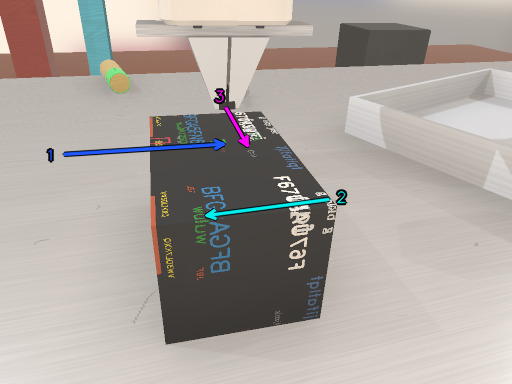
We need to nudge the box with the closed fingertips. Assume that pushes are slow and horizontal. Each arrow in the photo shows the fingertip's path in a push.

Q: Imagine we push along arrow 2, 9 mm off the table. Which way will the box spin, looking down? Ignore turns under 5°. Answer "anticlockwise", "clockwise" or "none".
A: anticlockwise
